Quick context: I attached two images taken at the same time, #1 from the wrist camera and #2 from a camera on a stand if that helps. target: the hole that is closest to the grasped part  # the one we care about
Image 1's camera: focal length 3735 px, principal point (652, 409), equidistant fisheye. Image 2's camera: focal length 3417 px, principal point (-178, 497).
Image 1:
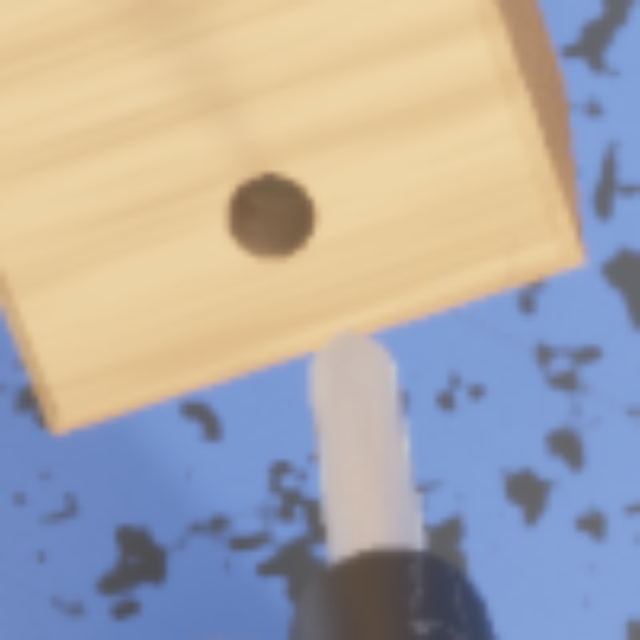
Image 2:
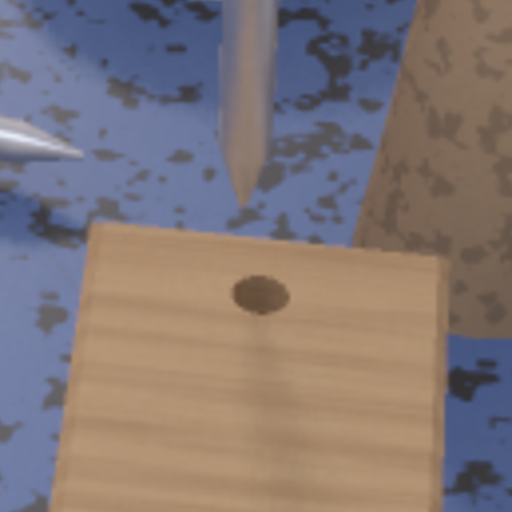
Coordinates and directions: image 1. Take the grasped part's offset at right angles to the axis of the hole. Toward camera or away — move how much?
4.6 mm toward the camera.

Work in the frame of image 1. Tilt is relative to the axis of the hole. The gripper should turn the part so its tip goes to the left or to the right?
So the tip goes to the right.

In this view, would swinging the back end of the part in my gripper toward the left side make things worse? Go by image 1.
No

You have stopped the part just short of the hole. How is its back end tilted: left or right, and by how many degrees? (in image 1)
Right, 4°

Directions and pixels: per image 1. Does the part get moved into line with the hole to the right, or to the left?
left

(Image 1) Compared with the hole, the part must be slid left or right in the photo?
Left
